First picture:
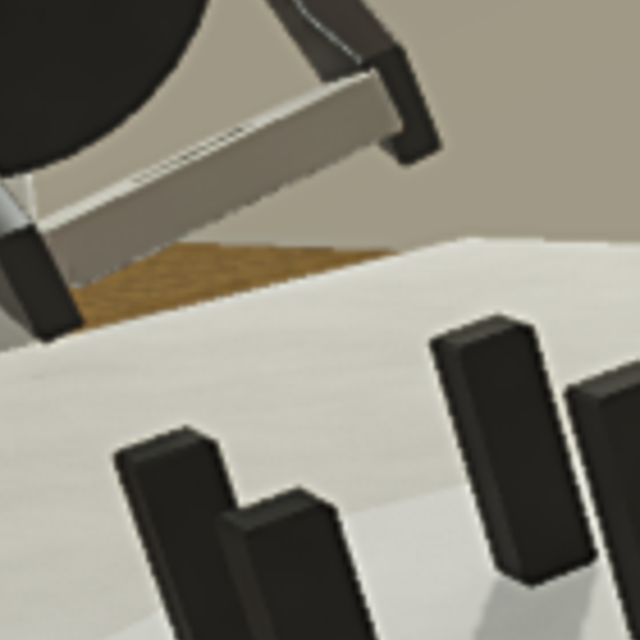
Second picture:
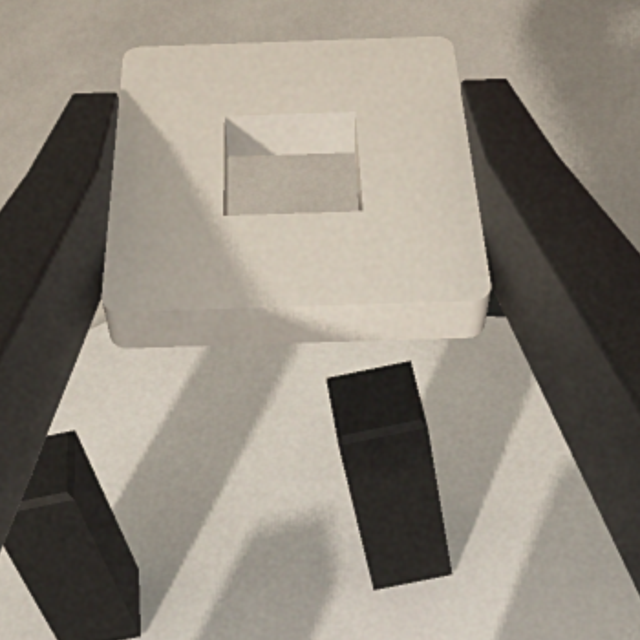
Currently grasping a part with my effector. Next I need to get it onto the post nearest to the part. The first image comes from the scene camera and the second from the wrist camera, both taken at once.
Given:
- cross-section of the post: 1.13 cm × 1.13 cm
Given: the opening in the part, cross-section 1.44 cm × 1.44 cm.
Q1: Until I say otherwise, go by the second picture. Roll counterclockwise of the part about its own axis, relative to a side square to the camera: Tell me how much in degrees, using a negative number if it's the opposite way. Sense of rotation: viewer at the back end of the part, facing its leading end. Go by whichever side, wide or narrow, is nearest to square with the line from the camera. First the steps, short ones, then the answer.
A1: Across its leading end, its midline runs from [120, 207] to [465, 196]
Square to the camera, that would run from [120, 207] to [465, 196]
So it's rolled about 0°
Answer: 0
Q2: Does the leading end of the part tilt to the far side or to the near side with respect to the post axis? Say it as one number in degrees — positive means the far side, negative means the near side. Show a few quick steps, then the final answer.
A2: If it were straight, the part would be seen about 50° from end-on
It's seen about 41° from end-on
Its back end leans 50 - 41 = 9° to the near side, so its leading end points to the far side
Answer: 9
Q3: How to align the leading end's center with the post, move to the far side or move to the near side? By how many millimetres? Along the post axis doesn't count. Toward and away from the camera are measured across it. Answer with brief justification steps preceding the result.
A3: The second picture: leading end at [292, 202], post at [374, 398]
The first picture: leading end at [220, 209], post at [272, 507]
Let g be the gap along the axis, d the offset away from the second picture's camera, and s the offset to the right in the second picture
s ≈ -4.5 mm
In the second picture it looks 22.7 mm out along the axis: 0.65 g + 0.76 d + 0.02 s = 22.7
In the first picture it looks 32.4 mm out along the axis: 0.96 g - 0.26 d - 0.07 s = 32.4
Solving: g = 33.7 mm, d = 1.1 mm
Answer: near side, 1.1 mm
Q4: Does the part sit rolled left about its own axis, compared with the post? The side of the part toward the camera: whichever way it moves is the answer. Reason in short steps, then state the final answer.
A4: Across its leading end, its midline runs from [120, 207] to [465, 196]
Matched to the post, that would run from [120, 222] to [462, 182]
So it's rolled about 6° left
Answer: yes
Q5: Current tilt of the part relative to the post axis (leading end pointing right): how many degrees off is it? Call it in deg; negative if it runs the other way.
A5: -8
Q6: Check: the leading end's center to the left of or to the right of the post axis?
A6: left
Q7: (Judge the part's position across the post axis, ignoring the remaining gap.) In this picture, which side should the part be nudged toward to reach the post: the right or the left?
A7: It should be nudged toward the right.
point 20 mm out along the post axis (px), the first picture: [217, 340]
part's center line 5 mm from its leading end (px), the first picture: [198, 166]
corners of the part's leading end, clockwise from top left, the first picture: [47, 284], [343, 139], [408, 128], [78, 290]
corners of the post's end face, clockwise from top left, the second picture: [331, 377], [405, 362], [419, 419], [342, 435]
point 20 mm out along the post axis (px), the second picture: [352, 287]
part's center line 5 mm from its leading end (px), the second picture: [291, 171]
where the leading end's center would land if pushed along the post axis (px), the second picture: [338, 398]
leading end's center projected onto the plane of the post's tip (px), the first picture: [312, 495]
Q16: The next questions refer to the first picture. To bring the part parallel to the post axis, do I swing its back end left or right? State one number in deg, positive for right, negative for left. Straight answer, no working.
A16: 10
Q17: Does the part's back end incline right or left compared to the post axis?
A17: left
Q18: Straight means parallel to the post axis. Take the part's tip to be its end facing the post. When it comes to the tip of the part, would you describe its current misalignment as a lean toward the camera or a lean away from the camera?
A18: Toward
